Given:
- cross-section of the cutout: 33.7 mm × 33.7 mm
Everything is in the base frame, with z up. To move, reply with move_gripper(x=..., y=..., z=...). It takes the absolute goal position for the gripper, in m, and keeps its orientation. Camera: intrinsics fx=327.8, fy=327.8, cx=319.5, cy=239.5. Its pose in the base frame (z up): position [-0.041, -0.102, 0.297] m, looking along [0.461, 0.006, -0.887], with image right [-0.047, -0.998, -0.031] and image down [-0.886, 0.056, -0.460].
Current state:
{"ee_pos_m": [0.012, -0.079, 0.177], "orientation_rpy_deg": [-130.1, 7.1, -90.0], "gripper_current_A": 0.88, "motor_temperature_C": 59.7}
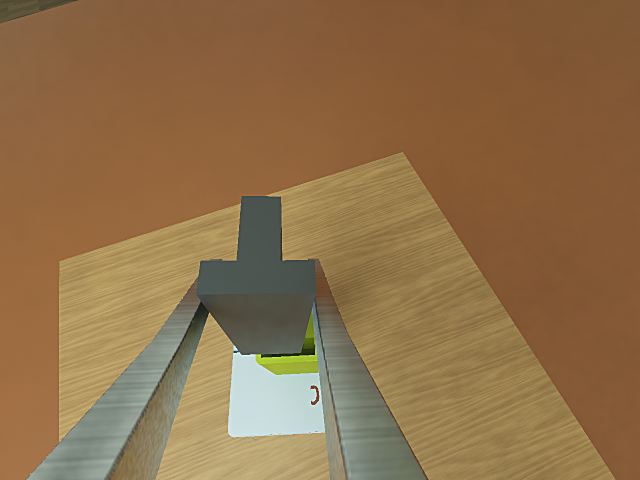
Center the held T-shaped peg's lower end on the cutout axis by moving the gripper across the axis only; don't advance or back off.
move_gripper(x=0.013, y=-0.086, z=0.177)

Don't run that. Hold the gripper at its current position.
move_gripper(x=0.012, y=-0.079, z=0.177)
